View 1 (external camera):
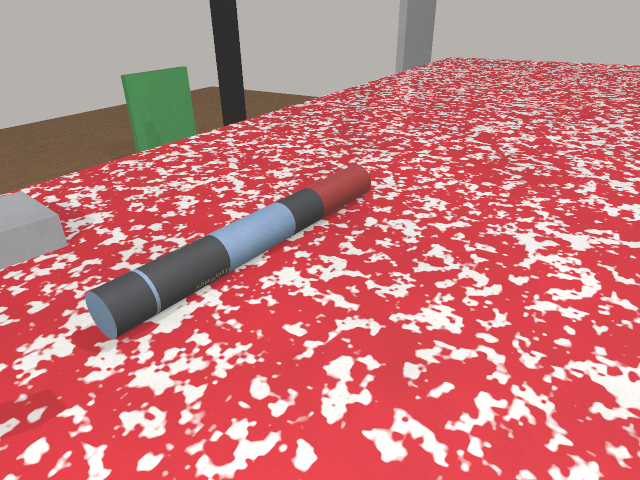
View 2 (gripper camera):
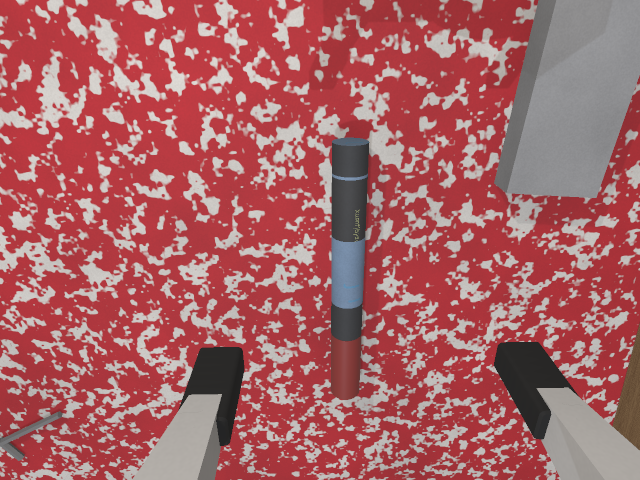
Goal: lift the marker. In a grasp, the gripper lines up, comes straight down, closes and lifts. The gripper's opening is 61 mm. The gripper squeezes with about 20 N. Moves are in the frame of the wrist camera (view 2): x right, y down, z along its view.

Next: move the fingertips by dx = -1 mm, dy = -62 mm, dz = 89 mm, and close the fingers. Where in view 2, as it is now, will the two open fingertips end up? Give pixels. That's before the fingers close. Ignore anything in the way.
[276, 166] and [412, 164]

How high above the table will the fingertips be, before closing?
4 mm

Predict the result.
It's held firmly, and lifts cleanly.
